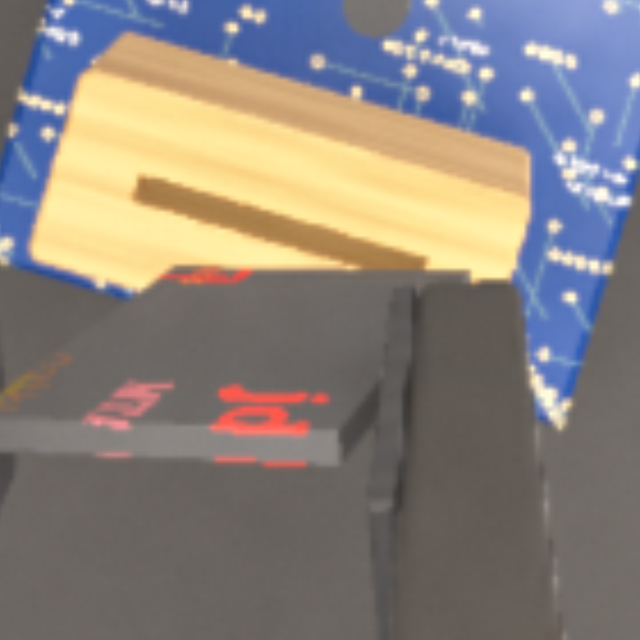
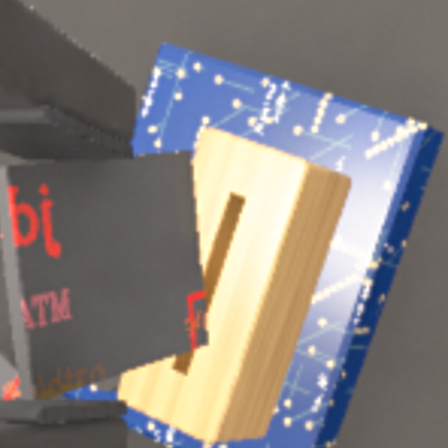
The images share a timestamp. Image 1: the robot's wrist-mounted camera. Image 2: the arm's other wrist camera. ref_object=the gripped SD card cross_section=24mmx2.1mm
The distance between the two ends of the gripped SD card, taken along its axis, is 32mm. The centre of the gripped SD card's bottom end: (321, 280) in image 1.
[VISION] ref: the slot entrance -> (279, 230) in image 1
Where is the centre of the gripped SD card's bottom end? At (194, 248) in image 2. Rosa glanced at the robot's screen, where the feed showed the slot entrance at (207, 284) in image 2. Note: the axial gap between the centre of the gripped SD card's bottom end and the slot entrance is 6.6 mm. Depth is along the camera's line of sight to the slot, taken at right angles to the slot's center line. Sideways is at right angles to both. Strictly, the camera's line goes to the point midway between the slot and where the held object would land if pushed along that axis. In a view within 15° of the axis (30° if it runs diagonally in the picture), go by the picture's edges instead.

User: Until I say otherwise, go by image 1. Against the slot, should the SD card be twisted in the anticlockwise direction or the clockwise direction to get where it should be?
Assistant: clockwise
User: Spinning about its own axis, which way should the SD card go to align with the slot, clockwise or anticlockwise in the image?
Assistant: It should go clockwise.
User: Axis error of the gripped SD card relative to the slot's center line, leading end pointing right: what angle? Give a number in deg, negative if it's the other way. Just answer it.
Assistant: +12
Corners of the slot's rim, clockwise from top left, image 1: (139, 174), (427, 258), (418, 287), (131, 202)
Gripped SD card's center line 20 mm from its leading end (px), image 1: (223, 371)
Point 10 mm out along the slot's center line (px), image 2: (165, 279)
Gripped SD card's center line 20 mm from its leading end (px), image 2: (90, 270)
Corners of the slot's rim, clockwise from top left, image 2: (229, 192), (245, 197), (186, 376), (171, 369)
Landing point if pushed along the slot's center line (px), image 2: (221, 253)
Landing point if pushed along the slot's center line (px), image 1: (330, 251)
